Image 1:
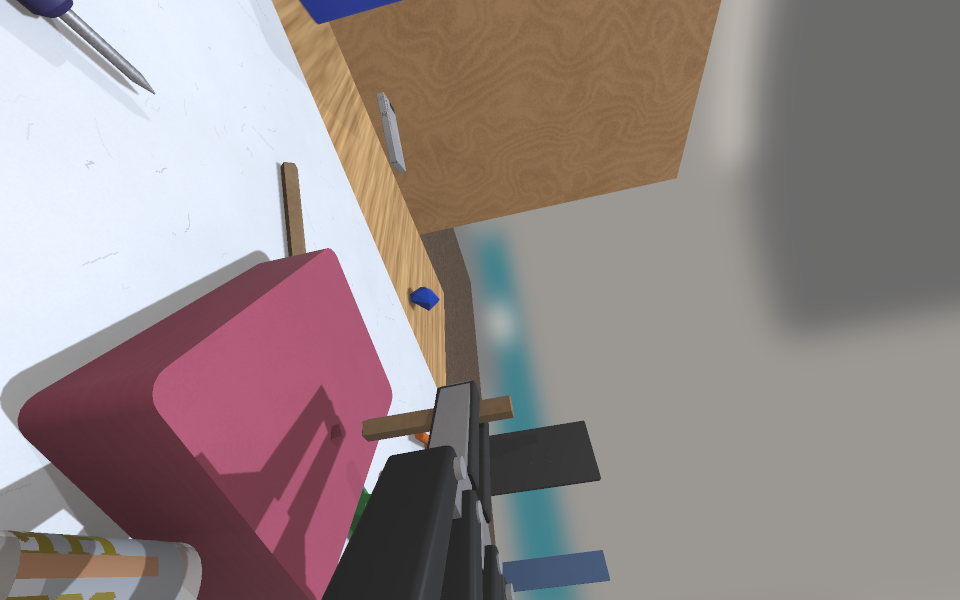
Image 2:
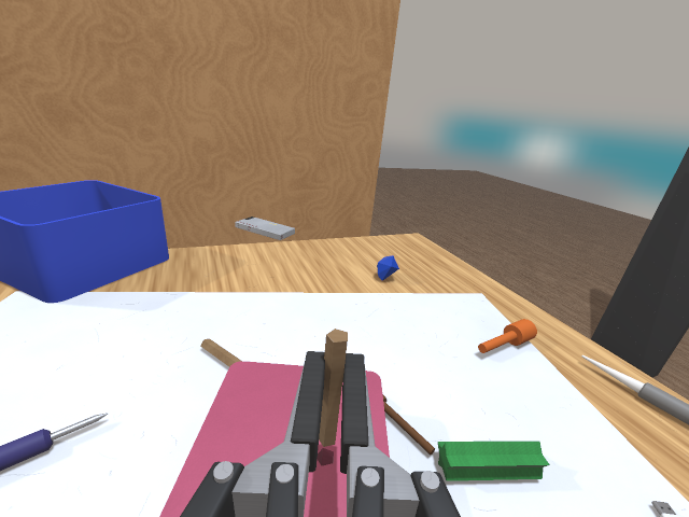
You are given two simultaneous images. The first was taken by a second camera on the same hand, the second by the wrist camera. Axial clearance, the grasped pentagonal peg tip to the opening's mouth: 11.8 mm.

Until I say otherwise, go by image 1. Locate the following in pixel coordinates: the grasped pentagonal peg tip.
(366, 429)
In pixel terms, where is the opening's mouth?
(336, 434)
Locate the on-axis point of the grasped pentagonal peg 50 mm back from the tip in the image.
(499, 407)
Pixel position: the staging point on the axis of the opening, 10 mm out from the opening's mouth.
(361, 430)
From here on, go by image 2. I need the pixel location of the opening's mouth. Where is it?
(325, 456)
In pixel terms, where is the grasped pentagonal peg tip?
(327, 438)
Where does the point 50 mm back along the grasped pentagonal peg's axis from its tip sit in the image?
(336, 345)
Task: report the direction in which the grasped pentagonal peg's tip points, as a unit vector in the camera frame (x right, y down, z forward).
[-0.10, 0.90, 0.43]
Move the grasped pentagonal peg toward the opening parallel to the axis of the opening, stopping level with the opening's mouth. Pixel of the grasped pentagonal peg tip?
(325, 456)
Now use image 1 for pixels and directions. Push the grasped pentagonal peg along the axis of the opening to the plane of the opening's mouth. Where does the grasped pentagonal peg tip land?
(336, 434)
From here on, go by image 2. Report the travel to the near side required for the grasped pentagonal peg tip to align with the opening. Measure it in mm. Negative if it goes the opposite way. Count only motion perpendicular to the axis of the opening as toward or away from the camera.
0.0
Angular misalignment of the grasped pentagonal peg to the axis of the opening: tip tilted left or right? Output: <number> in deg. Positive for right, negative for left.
0
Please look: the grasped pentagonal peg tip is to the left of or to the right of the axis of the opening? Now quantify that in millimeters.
0.0 mm
